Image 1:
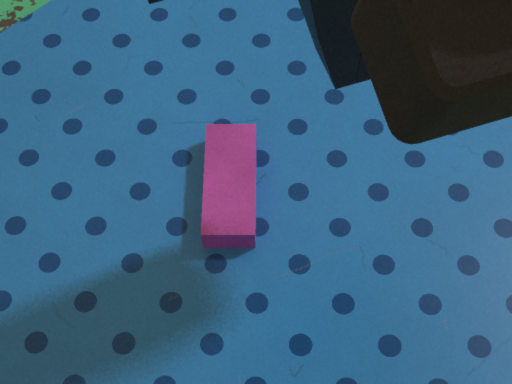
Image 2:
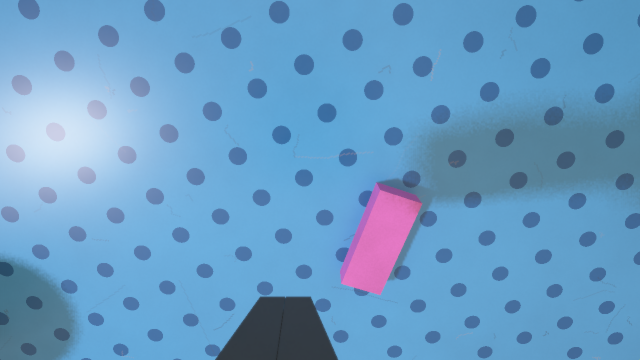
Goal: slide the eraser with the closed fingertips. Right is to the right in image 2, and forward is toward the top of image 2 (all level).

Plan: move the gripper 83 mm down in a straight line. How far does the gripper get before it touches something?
About 77 mm
